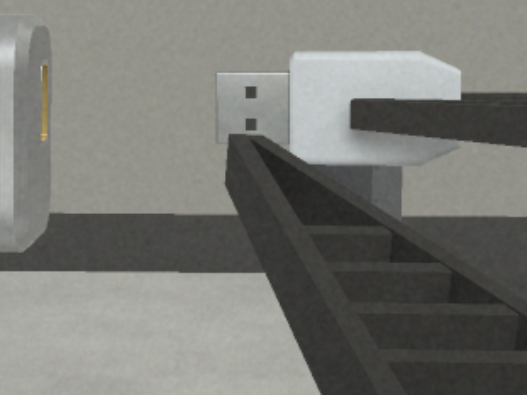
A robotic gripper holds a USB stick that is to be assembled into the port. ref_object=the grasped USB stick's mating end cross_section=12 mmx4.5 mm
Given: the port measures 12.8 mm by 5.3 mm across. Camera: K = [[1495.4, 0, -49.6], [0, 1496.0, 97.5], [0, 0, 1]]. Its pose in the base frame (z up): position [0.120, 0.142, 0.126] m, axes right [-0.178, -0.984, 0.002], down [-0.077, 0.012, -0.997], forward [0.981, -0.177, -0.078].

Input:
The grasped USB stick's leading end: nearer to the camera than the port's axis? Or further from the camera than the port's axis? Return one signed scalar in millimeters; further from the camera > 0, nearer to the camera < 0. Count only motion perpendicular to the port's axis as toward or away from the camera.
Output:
1.1
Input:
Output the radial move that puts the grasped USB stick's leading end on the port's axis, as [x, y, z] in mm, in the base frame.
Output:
[-1.0, 0.4, 0.3]
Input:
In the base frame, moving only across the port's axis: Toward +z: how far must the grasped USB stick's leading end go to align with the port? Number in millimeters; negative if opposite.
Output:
0.3
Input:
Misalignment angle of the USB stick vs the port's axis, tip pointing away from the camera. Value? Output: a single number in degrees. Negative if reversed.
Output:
1
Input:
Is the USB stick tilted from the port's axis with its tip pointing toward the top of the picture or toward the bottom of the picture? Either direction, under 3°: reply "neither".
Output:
neither
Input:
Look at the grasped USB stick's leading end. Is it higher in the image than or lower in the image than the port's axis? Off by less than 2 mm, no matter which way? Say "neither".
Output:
neither
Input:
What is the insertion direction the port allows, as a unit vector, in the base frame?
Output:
[0.41, 0.91, 0.00]
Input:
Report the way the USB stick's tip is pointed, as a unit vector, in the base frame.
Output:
[0.42, 0.91, -0.02]
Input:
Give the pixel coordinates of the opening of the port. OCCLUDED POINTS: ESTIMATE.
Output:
(44, 102)
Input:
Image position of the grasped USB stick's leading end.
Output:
(216, 107)
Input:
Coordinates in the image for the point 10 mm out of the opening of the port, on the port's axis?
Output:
(102, 103)
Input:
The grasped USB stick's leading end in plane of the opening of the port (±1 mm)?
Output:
No
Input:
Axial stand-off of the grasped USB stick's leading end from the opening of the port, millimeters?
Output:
29.0 mm
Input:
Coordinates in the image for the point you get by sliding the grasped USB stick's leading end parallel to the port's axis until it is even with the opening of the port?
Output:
(45, 103)
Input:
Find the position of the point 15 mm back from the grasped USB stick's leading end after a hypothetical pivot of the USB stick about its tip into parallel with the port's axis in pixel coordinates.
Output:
(309, 109)
